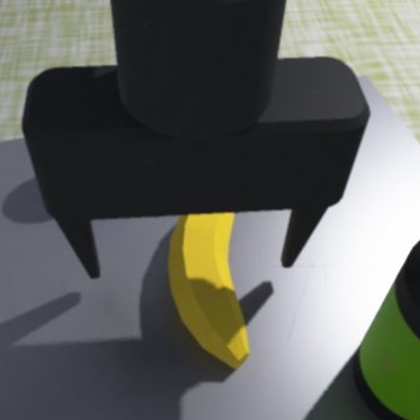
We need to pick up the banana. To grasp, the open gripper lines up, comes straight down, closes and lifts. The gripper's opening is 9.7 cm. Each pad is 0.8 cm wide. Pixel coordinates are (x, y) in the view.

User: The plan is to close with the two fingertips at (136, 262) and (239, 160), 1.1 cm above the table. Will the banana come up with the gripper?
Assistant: No.
